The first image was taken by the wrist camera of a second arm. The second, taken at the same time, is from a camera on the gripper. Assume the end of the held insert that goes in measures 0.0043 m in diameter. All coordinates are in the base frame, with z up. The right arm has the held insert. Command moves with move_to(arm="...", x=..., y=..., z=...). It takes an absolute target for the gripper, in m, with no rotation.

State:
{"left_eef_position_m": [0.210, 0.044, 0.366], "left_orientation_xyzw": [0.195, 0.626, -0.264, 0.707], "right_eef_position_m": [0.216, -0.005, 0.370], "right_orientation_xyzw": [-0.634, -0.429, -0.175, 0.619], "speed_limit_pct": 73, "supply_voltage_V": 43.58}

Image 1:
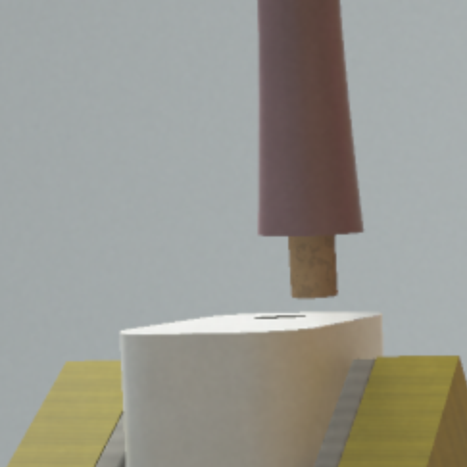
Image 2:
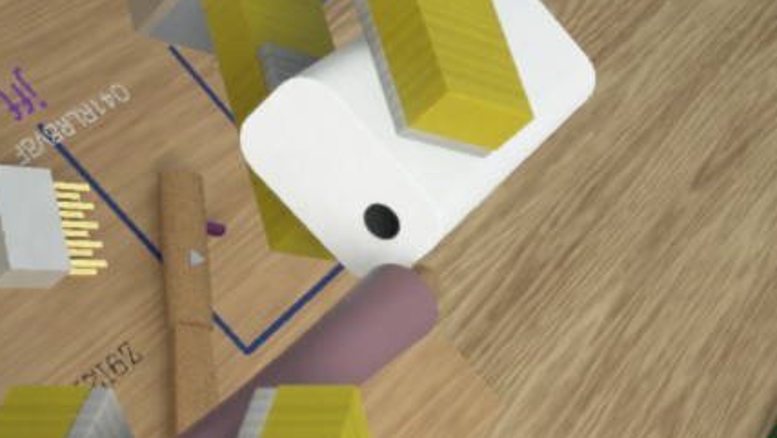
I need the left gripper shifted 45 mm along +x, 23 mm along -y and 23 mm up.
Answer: move_to(arm="left", x=0.255, y=0.021, z=0.389)
